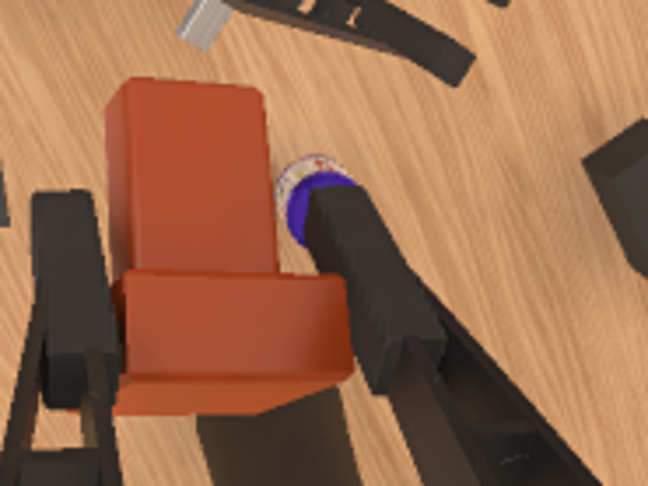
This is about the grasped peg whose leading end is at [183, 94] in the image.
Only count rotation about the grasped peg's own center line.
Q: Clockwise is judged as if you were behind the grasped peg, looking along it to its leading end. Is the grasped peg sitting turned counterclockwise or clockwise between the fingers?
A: clockwise
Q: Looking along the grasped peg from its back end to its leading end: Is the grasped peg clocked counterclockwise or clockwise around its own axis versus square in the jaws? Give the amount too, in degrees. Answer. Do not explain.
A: clockwise, 10°
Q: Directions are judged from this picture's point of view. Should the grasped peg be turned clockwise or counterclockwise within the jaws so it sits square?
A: counterclockwise
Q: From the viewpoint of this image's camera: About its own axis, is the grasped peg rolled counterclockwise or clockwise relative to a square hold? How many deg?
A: clockwise, 10°
